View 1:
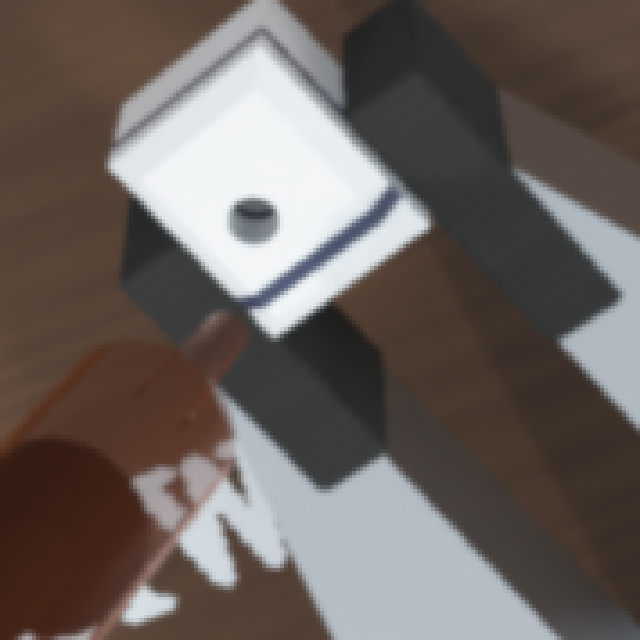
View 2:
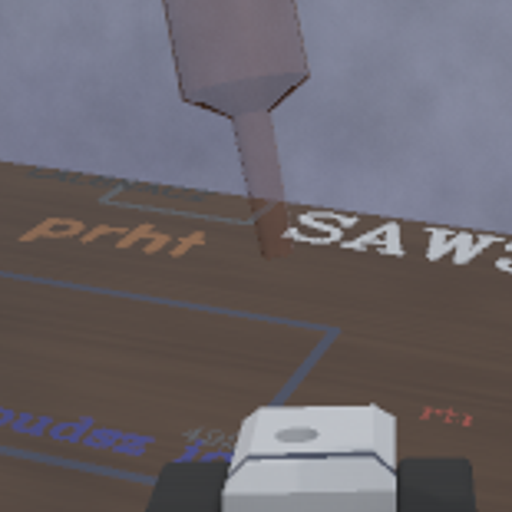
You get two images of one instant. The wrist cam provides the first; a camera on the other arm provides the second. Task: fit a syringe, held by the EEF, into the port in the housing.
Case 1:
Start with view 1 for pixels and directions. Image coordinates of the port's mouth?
[253, 221]
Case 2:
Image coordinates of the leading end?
[227, 331]
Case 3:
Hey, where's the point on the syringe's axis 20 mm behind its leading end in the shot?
[141, 431]
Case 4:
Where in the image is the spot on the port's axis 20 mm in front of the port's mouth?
[241, 323]
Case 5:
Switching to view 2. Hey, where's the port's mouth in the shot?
[296, 435]
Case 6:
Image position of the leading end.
[278, 256]
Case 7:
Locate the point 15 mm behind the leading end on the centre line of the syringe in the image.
[252, 122]
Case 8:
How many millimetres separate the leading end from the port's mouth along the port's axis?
20.6 mm
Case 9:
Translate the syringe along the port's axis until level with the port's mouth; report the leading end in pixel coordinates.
[286, 434]
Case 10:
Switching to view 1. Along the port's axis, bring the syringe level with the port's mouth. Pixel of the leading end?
[240, 225]
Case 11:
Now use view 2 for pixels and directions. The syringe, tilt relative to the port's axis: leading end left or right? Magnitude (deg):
right, 8°
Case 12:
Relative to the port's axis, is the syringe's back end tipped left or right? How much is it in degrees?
left, 8°
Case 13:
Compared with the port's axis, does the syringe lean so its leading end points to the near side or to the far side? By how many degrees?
near side, 14°
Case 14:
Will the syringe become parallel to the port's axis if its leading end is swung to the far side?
yes
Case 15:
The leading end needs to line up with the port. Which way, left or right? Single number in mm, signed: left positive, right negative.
-1.2
